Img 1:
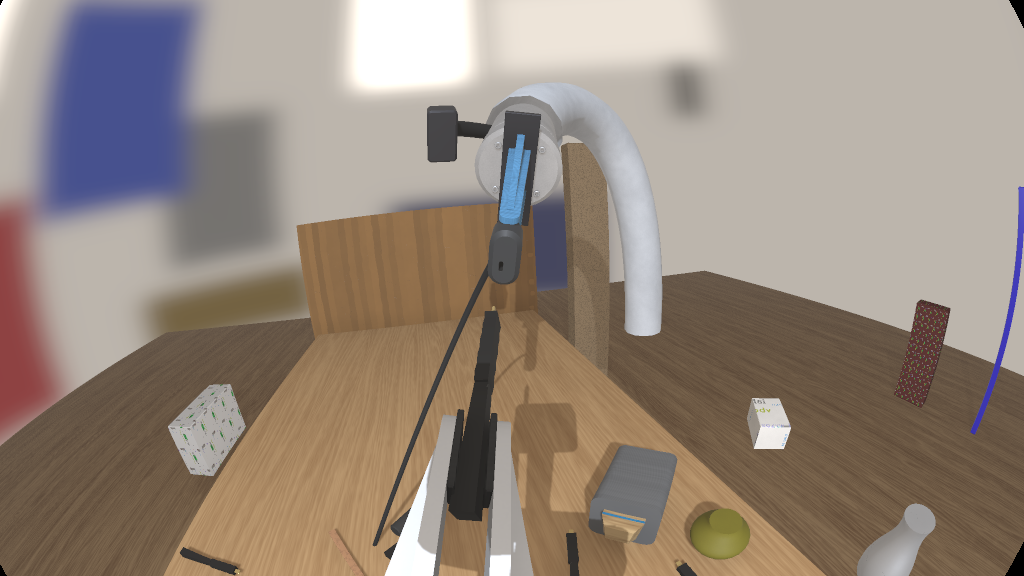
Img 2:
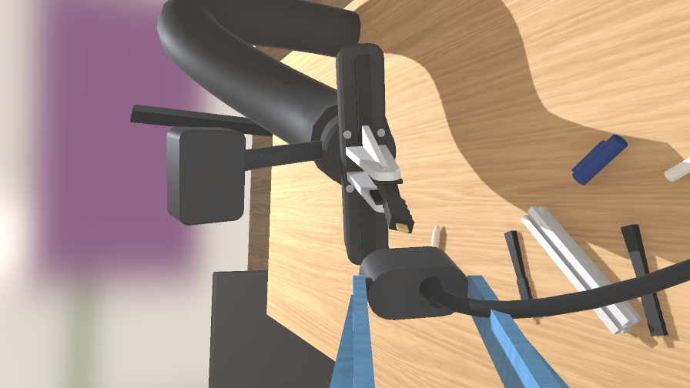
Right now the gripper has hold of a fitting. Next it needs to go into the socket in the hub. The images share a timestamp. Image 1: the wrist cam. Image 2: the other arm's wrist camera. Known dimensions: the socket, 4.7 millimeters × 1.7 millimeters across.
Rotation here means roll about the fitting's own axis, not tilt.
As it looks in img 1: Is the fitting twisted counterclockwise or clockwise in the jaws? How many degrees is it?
15° counterclockwise
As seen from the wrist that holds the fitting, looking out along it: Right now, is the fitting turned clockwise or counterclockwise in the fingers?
Counterclockwise
